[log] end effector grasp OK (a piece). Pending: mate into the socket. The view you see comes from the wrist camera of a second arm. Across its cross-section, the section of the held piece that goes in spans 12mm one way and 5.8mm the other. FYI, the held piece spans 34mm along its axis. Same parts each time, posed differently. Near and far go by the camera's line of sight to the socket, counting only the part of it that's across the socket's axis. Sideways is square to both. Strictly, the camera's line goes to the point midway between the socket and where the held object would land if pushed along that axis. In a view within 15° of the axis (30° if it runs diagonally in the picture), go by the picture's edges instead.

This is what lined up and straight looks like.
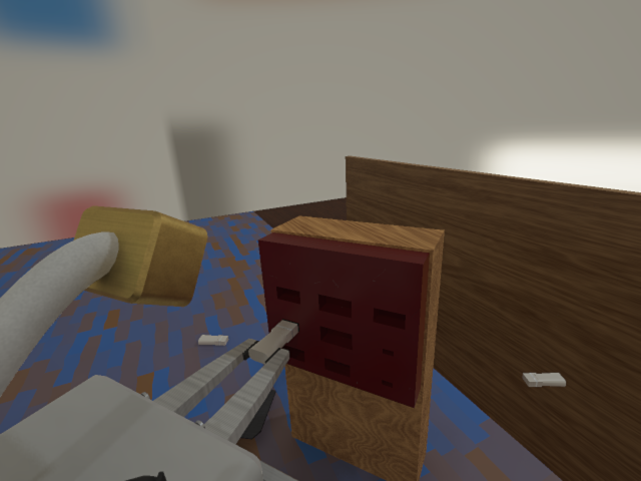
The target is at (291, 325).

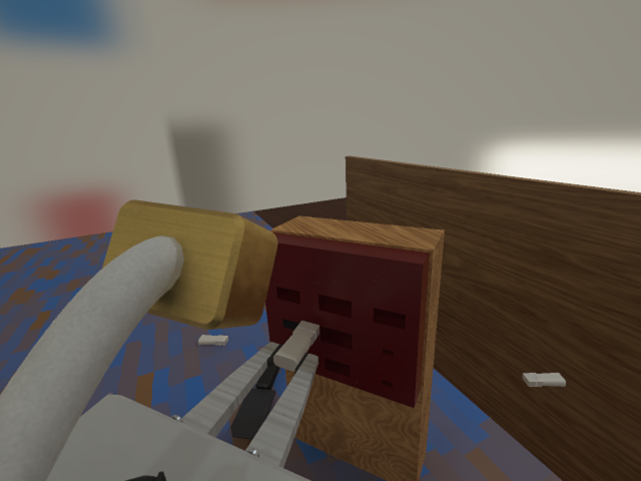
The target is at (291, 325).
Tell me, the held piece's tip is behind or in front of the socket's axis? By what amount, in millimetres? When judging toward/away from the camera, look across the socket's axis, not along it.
in front, 17.1 mm
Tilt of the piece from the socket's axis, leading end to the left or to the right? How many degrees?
left, 5 deg
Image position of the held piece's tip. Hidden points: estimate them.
(310, 326)
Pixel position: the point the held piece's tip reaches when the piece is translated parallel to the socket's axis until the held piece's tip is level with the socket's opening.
(314, 322)

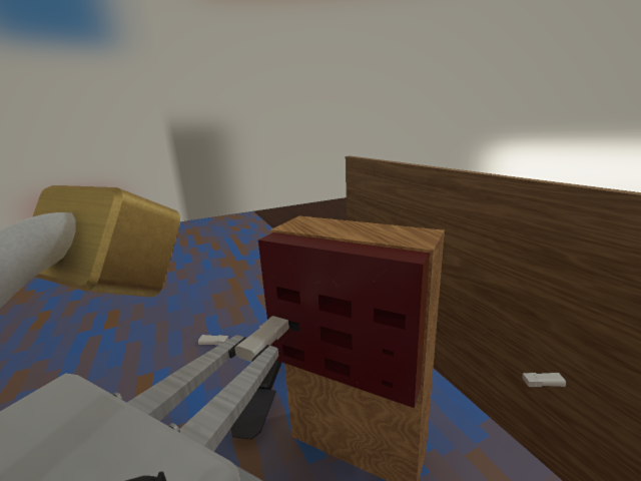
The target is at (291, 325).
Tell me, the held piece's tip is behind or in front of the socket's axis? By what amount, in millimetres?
in front, 7.3 mm
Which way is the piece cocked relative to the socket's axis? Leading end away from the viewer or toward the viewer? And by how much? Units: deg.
0 deg
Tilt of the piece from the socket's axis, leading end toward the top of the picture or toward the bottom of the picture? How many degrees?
0 deg
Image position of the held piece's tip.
(280, 321)
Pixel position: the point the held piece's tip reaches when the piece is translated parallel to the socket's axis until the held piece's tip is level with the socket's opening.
(290, 313)

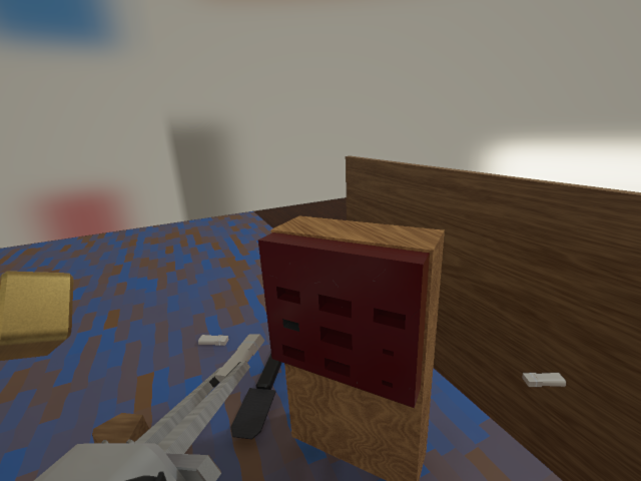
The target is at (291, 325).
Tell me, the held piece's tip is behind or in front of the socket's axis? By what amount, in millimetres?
behind, 18.7 mm
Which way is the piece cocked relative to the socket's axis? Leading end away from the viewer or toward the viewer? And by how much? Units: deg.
toward, 11 deg
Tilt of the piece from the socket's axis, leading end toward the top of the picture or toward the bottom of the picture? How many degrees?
up, 10 deg
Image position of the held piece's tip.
(257, 337)
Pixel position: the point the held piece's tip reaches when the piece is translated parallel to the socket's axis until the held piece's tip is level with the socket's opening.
(268, 327)

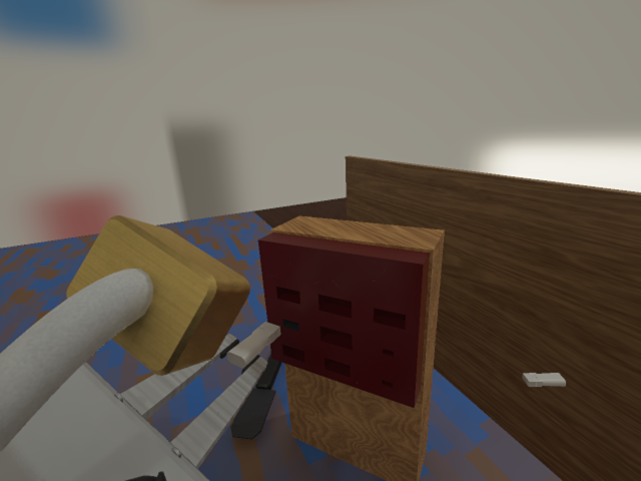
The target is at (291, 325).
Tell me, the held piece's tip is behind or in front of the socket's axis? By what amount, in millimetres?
behind, 2.3 mm
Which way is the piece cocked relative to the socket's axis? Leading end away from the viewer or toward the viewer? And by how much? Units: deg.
toward, 2 deg
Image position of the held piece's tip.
(273, 327)
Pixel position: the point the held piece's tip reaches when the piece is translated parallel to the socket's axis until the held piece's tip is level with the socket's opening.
(282, 319)

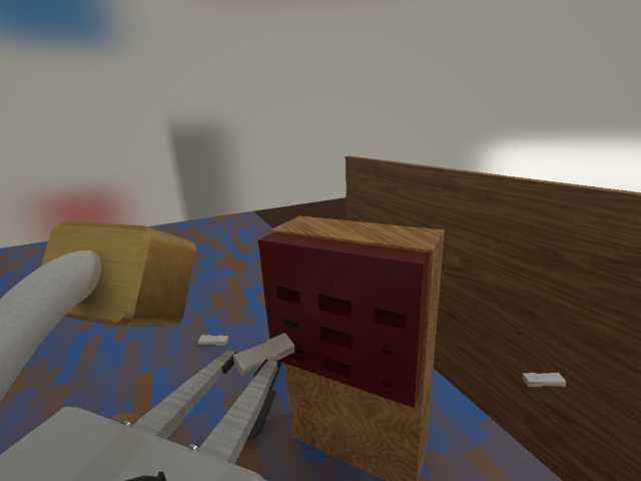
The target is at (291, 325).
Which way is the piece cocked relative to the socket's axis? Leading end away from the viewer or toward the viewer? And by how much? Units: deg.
toward, 18 deg
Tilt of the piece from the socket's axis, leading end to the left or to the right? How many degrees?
right, 20 deg
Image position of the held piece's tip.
(289, 342)
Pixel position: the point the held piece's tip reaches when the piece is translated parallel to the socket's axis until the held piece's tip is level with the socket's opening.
(300, 330)
